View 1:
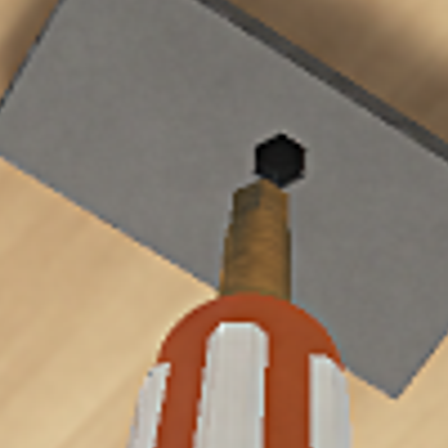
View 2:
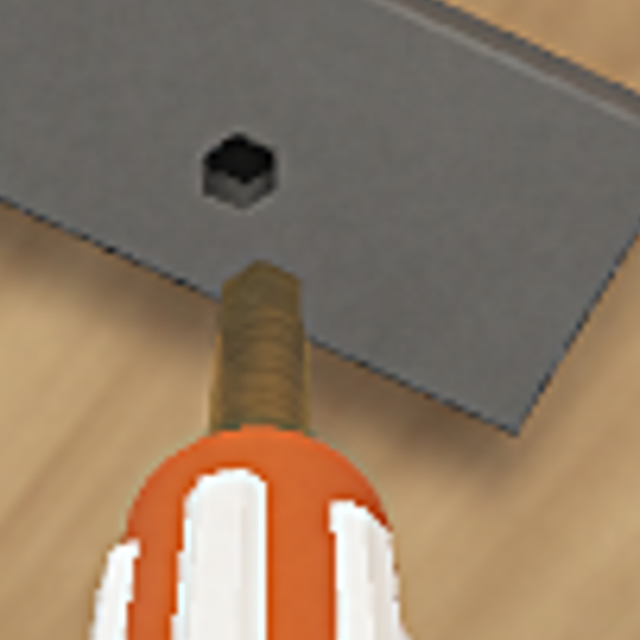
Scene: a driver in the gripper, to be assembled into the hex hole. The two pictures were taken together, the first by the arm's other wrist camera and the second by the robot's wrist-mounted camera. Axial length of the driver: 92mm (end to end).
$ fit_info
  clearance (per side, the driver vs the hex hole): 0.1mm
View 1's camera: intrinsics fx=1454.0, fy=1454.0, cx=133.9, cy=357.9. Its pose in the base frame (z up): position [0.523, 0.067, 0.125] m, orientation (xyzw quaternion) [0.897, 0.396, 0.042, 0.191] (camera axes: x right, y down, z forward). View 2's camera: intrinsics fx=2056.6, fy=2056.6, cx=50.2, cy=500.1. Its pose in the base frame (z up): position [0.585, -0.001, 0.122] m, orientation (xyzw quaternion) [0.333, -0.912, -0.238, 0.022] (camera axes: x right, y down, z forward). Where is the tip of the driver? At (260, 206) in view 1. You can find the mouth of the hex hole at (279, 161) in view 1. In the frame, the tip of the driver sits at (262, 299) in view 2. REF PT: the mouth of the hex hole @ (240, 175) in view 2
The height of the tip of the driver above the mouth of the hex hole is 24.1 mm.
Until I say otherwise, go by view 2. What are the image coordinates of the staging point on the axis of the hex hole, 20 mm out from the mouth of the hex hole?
(229, 261)

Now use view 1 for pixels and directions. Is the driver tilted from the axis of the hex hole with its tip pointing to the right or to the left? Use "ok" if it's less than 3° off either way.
ok

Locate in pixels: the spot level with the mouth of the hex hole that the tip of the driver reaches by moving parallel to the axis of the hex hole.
(259, 147)

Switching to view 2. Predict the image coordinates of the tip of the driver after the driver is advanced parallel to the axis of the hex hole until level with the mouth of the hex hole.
(271, 191)

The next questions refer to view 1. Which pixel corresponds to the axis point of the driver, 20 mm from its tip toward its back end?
(255, 280)

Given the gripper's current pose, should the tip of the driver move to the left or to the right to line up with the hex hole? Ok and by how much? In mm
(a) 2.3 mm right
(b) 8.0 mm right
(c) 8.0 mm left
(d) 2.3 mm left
a

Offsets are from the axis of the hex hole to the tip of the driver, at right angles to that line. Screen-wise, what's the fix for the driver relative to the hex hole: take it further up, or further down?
Take it further down on the screen.

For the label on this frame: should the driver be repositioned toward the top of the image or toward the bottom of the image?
Bottom

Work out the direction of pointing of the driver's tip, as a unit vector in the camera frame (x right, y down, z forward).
[0.10, -0.41, 0.91]

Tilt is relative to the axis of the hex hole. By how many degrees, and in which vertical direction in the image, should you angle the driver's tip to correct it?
2.3° down

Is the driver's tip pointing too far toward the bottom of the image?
No

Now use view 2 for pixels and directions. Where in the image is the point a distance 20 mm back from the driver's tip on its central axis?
(260, 405)

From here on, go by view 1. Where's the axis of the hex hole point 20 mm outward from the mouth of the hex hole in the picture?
(283, 210)

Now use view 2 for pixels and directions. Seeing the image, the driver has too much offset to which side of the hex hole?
The right

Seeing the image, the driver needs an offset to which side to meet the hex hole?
The left

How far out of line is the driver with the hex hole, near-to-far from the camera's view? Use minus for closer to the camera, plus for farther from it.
+1.1 mm

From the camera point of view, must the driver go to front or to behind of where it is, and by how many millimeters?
To front, 1.1 mm
